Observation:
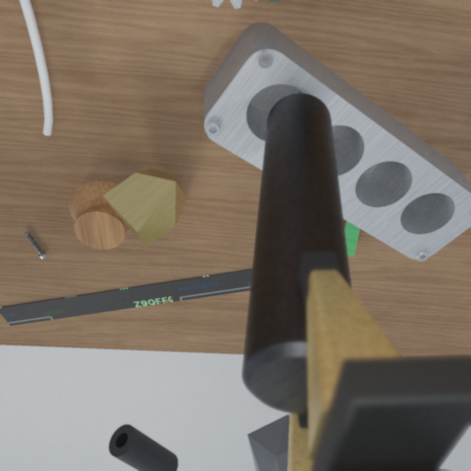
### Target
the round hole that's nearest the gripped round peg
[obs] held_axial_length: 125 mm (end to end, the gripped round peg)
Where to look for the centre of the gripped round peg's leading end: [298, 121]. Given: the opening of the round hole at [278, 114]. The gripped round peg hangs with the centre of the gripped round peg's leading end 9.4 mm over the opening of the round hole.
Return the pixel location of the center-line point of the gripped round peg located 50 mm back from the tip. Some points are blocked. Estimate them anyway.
[299, 189]
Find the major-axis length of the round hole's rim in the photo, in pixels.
65 px
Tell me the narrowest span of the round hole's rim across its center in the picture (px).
57 px
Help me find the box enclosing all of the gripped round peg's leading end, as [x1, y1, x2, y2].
[272, 95, 325, 145]
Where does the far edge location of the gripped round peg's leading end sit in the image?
[304, 144]
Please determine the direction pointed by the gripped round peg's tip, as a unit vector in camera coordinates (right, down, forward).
[0.10, -0.64, 0.76]
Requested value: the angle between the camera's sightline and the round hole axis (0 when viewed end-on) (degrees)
29°
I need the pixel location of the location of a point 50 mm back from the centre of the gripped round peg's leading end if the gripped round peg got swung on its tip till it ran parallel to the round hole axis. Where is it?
[320, 193]
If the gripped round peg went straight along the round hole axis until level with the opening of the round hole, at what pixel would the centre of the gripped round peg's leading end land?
[295, 110]
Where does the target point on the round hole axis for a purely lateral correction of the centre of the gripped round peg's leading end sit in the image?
[280, 125]
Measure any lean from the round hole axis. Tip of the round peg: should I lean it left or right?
Left.
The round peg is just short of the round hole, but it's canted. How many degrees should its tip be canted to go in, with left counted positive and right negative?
+7°
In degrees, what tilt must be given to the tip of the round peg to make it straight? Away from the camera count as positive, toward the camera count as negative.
-4°
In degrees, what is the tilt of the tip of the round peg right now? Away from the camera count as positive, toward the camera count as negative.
+4°
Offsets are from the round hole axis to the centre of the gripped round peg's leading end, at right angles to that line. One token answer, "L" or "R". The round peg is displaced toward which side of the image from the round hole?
R
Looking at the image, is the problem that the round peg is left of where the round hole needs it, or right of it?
It's right of it.
